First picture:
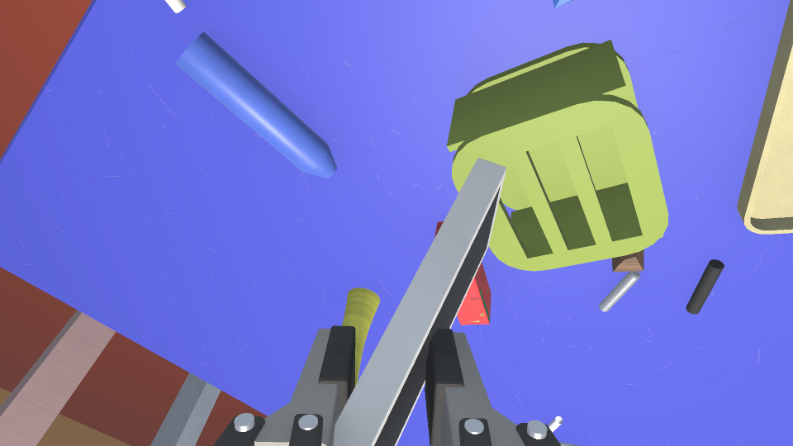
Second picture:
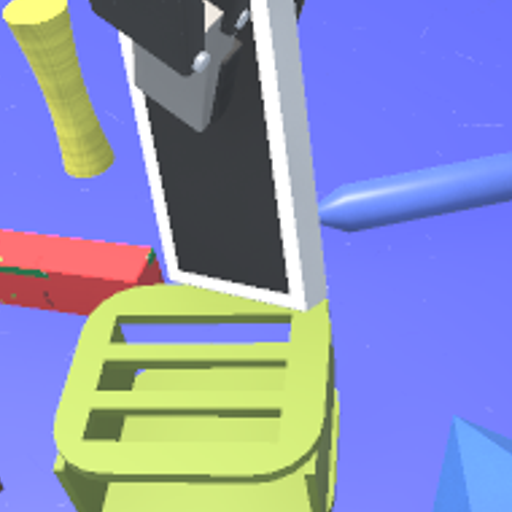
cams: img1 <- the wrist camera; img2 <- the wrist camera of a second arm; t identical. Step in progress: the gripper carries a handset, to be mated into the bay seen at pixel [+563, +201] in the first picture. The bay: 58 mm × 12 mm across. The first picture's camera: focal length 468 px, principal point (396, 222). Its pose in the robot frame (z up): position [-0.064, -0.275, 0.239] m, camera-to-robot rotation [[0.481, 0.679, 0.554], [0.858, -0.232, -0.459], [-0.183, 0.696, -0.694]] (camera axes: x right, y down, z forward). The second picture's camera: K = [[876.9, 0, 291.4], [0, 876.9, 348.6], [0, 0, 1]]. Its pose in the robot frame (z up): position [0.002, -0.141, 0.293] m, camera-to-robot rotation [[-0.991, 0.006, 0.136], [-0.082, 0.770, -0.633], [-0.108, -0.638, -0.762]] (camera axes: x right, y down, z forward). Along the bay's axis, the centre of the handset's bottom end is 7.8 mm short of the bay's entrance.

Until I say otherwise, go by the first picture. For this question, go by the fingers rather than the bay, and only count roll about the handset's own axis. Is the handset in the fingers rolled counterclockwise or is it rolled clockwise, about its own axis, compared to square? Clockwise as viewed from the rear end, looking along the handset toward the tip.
counterclockwise
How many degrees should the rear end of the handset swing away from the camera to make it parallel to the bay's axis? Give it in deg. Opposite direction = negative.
-10
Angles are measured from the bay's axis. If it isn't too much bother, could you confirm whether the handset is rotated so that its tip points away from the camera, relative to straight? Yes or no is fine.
No
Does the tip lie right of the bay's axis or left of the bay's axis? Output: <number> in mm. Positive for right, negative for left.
-31.0
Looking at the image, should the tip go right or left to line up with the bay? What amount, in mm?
right, 31.0 mm
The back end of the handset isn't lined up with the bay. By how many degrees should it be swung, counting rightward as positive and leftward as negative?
+19°
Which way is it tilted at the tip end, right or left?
right
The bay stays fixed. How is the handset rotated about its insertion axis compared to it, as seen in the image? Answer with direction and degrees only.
clockwise 30 degrees
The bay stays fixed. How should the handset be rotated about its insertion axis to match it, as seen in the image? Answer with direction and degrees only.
counterclockwise 30 degrees
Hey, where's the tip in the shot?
(484, 206)
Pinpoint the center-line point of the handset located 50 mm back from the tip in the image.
(432, 311)
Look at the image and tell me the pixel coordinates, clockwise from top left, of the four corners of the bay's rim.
(525, 151), (557, 141), (596, 244), (568, 250)
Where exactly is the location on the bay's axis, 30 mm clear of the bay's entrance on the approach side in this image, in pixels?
(568, 256)
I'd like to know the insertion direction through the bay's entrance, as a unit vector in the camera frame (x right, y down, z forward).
[0.18, -0.70, 0.69]
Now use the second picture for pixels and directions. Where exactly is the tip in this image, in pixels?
(245, 289)
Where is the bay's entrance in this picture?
(191, 374)
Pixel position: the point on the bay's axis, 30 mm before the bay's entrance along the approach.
(170, 308)
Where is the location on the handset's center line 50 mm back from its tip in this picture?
(219, 133)
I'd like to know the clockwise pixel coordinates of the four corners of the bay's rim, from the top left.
(104, 359), (287, 359), (283, 390), (95, 390)
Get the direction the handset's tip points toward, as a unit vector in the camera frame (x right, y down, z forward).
[0.12, 0.87, 0.47]
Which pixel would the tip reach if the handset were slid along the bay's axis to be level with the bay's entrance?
(248, 306)
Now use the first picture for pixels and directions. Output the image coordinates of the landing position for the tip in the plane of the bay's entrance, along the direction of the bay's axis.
(485, 193)
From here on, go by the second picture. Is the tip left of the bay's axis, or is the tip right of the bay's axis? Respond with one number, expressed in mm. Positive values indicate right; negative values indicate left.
22.8
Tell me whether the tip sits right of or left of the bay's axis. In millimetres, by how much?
right, 22.8 mm
